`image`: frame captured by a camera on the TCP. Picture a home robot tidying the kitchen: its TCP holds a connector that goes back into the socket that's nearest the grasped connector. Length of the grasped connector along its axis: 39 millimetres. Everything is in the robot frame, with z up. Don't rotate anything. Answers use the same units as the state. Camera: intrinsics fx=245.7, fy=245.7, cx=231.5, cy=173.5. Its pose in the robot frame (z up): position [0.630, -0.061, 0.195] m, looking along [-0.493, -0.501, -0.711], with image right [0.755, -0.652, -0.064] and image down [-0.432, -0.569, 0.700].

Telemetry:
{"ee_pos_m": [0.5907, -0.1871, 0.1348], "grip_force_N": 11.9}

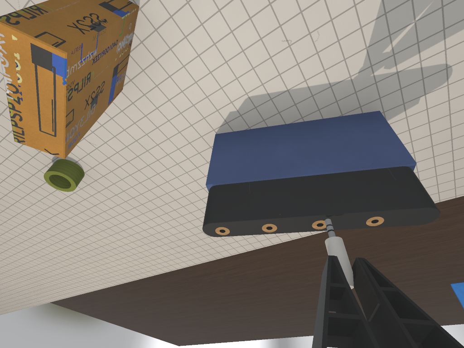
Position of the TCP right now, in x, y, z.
[0.5907, -0.1871, 0.1348]
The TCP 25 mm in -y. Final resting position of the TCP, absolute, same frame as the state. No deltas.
[0.5907, -0.2121, 0.1348]
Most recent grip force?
11.9 N
